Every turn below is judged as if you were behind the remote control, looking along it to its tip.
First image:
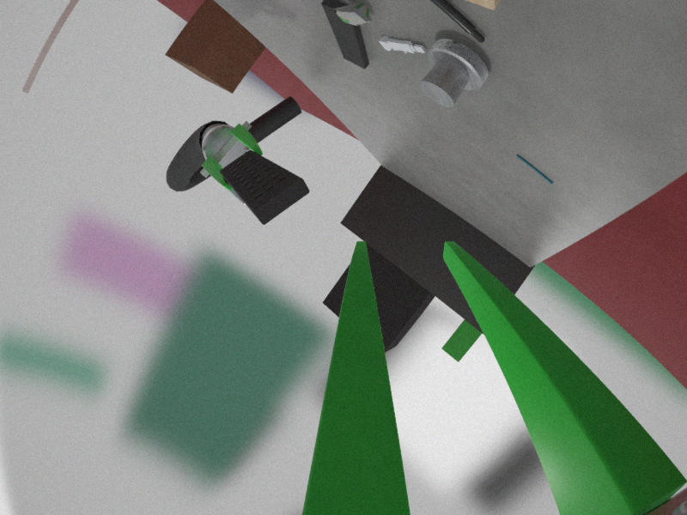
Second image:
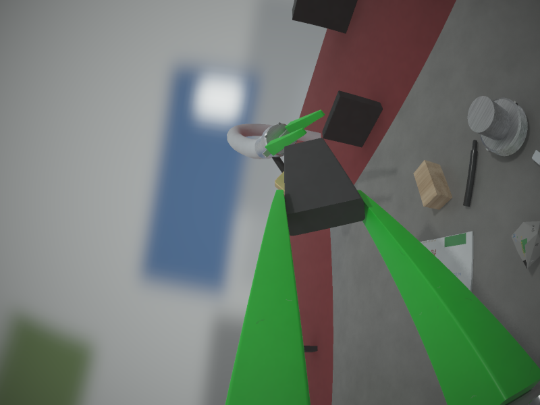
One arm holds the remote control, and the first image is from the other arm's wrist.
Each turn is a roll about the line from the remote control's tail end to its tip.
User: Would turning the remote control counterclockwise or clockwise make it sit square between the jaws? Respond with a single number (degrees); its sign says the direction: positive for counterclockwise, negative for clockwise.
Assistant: -15
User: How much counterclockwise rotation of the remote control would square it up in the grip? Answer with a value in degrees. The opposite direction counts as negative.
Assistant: -15
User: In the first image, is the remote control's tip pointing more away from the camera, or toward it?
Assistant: toward
